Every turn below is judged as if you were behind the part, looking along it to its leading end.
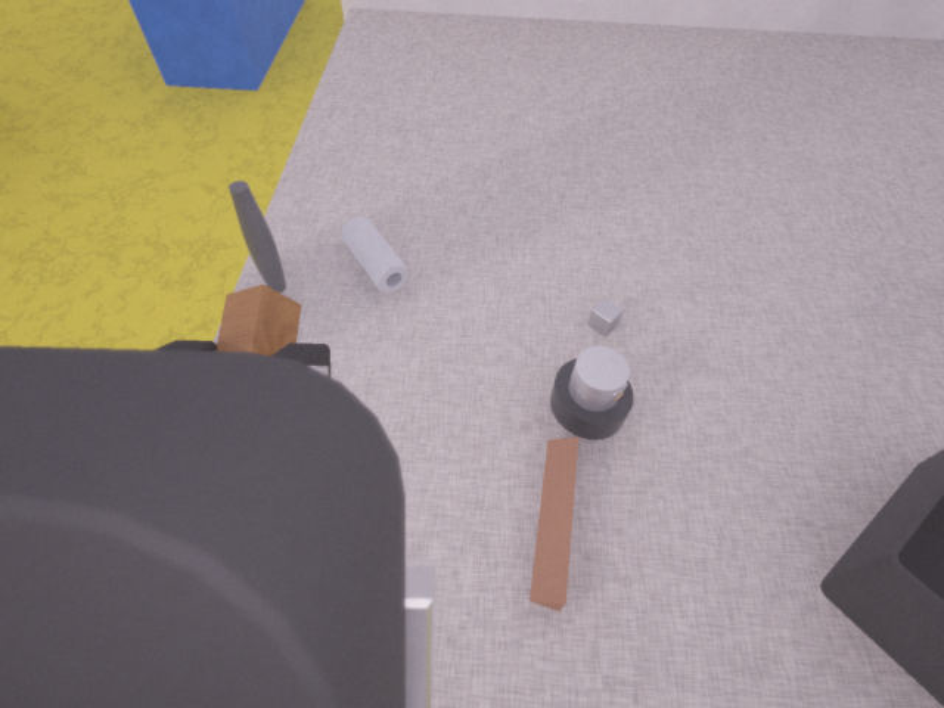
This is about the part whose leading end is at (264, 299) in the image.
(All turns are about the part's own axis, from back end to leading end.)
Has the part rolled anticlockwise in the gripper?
yes

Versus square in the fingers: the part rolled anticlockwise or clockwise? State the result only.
anticlockwise
